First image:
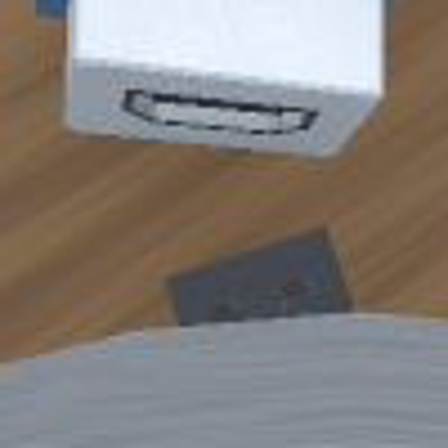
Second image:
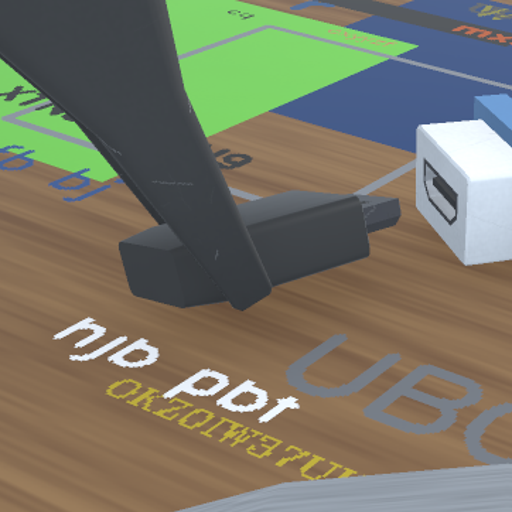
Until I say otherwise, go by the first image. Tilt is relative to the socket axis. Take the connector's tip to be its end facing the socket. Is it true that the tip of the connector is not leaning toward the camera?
No
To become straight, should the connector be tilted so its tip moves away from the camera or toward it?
It should be tilted so its tip moves away from the camera.
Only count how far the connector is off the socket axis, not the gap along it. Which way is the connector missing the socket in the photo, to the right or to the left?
It's missing it to the right.
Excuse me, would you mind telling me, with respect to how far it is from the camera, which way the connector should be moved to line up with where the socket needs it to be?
Nearer the camera
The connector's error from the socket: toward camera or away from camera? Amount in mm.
Away from camera, 0.6 mm.
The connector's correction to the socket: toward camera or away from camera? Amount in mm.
Toward camera, 0.6 mm.
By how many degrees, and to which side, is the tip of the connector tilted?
18.9° to the left
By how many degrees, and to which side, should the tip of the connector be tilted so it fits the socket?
18.9° to the right
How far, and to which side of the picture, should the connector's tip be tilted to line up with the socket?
18.9° to the right
